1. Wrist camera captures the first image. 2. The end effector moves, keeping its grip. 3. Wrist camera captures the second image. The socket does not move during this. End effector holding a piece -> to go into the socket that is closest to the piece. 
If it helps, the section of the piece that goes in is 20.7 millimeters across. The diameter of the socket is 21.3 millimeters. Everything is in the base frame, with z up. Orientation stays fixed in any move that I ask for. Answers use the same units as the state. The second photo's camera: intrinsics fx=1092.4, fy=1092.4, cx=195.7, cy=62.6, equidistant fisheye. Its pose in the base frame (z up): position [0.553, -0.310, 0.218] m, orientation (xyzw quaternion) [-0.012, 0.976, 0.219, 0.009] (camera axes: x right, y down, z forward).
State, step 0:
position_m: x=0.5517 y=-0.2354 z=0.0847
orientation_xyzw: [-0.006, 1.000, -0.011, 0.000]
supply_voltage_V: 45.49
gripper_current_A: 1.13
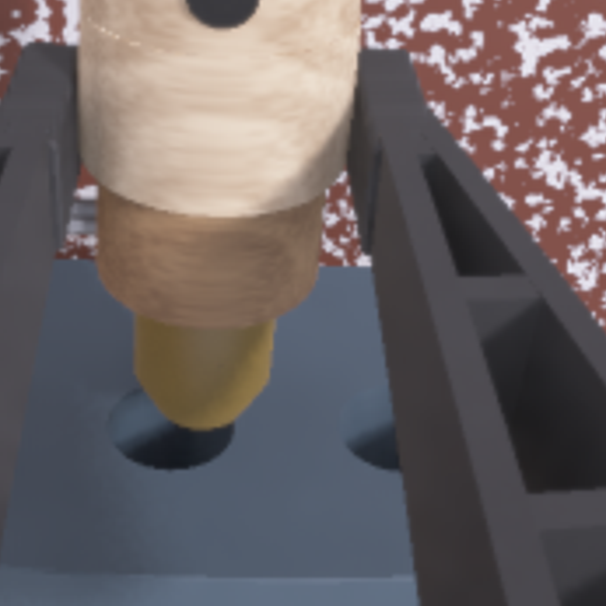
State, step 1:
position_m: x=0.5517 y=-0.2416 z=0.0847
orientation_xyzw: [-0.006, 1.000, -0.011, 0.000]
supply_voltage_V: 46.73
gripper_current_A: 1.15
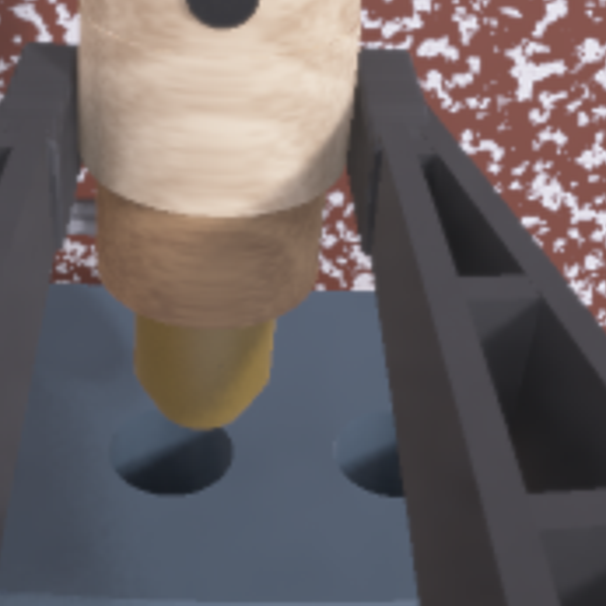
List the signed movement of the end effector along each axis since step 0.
x=0.0000 y=-0.0062 z=0.0000
